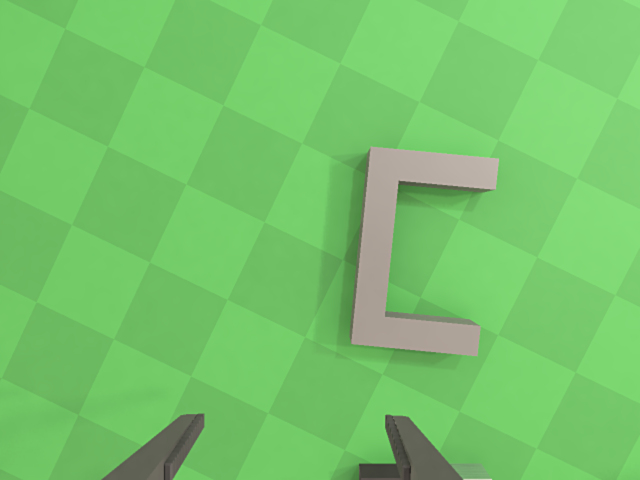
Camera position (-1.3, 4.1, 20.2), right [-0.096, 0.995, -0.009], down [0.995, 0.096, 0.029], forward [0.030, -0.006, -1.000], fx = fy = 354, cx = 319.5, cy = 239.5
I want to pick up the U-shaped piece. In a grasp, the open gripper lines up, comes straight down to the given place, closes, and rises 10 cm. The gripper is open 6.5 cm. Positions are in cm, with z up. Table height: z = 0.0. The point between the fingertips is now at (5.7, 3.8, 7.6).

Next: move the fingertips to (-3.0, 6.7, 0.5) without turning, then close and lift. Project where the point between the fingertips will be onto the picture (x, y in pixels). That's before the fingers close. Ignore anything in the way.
(372, 203)

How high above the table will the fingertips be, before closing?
0.5 cm

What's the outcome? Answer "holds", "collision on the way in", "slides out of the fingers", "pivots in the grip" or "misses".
holds

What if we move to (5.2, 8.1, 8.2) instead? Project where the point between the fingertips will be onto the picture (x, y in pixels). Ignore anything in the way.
(419, 428)

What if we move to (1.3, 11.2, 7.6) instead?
(512, 320)

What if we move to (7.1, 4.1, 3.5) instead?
(306, 403)

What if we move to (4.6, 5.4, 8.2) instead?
(344, 404)

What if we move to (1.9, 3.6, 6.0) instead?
(303, 306)

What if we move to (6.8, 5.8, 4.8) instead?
(343, 414)
